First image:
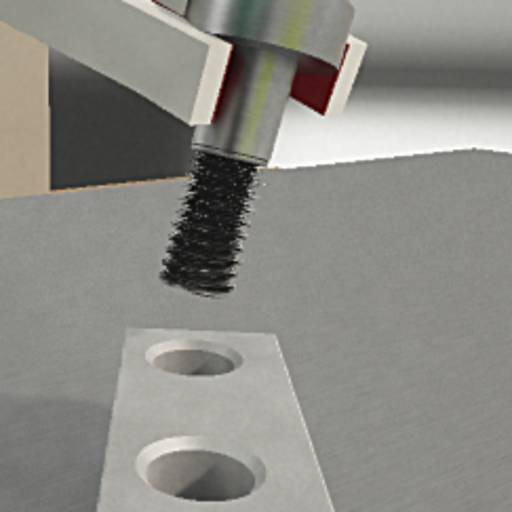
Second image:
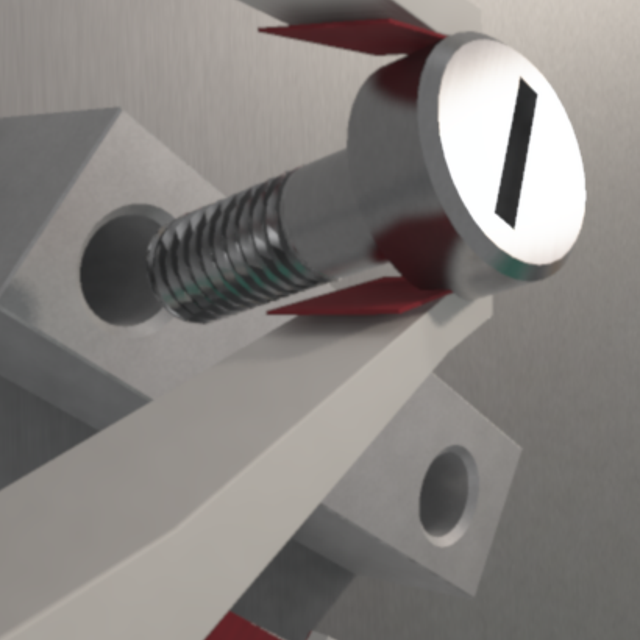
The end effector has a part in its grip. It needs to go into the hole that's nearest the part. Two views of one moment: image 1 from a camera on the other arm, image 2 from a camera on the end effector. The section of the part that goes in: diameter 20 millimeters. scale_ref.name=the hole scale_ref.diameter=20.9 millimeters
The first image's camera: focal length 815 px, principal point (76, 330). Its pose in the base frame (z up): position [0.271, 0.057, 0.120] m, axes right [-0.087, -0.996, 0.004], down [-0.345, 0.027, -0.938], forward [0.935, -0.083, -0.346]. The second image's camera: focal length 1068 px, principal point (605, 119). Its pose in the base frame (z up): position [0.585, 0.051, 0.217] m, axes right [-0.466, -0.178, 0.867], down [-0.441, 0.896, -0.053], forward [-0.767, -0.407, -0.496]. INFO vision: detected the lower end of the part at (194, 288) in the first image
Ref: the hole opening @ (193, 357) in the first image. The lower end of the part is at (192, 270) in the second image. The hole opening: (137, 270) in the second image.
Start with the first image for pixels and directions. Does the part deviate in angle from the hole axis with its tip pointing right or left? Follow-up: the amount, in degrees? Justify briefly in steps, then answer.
Tip at (194, 288)
50 mm back along its center line: (248, 86)
If it were straight, that would be at (205, 80)
The difference has a component of 43.9 px right
At about 4.35 px/mm, that's 43.9 / 4.35 = 10.1 mm
Its rear end leans asin(10.1 / 50) = 12° that way, so its tip points left
So: 12° left
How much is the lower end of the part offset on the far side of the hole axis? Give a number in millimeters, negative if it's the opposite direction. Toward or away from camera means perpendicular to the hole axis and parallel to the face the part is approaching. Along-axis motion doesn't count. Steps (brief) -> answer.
The first image: tip at (194, 288), hole at (193, 357)
The second image: tip at (192, 270), hole at (137, 270)
Let g be the gap along the axis, d the offset away from the first image's camera, and s the offset to the right in the first image
s ≈ -0.9 mm
In the first image it looks 17.1 mm out along the axis: 0.93 g + 0.37 d = 17.1
In the second image it looks 8.9 mm out along the axis: 0.6 g - 0.68 d + 0.42 s = 8.9
Solving: g = 17.6 mm, d = 1.9 mm
So: 1.9
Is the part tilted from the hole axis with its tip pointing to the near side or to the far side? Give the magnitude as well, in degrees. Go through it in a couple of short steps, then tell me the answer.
If it were straight, the part would be seen about 73° from end-on
It's seen about 82° from end-on
Its rear end leans 82 - 73 = 9° to the far side, so its tip points to the near side
So: 9° to the near side
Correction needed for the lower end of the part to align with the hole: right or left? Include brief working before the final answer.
Tip at (194, 288), hole at (193, 357)
Gap along the axis ≈ 17.6 mm
Pushed straight in, it lands at (190, 354)
Its miss has a component of 3.6 px left
Scale that way ≈ 3.93 px/mm
Offset = 3.6 / 3.93 = 0.9 mm
So: Right
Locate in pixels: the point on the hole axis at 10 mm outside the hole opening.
(195, 320)
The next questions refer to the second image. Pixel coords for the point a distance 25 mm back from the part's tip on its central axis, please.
(290, 234)
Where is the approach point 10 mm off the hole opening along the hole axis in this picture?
(173, 271)
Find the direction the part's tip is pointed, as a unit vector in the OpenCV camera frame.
[-0.83, 0.31, 0.47]
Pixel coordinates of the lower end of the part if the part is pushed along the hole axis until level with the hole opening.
(128, 268)
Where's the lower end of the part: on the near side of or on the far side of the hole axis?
Near side
